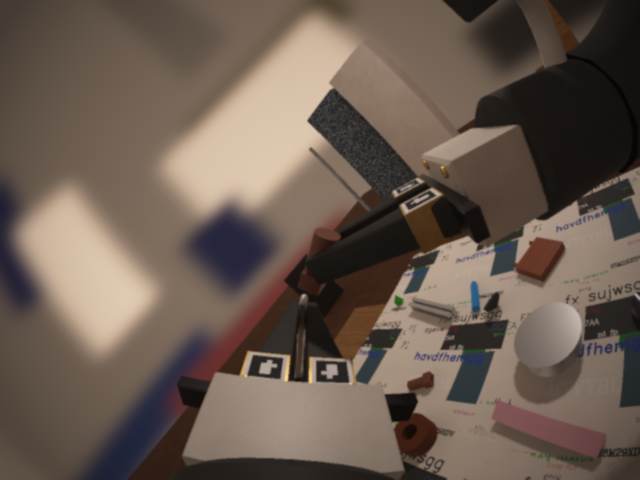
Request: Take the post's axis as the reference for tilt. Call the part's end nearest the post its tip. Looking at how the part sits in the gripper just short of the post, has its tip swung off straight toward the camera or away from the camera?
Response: Its tip has swung 4° away from the camera.
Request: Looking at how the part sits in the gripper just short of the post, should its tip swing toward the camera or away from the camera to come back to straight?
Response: Its tip should swing 4° toward the camera.
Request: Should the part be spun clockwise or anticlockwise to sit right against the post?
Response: anticlockwise
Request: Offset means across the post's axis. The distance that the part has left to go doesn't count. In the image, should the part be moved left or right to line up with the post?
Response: Left
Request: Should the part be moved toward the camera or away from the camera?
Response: toward the camera
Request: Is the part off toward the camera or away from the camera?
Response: away from the camera
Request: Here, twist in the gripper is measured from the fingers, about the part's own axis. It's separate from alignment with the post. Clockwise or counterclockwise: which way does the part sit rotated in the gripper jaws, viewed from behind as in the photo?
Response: Clockwise
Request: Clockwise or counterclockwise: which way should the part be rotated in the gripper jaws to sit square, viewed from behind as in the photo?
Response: Counterclockwise
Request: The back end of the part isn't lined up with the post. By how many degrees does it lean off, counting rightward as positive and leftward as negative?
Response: +9°
